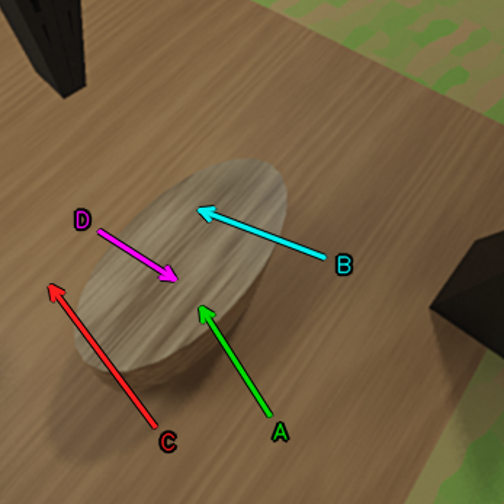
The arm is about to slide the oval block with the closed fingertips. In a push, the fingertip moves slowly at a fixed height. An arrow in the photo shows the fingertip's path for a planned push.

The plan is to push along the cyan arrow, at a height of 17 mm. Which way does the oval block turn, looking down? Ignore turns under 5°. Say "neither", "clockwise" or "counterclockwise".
counterclockwise
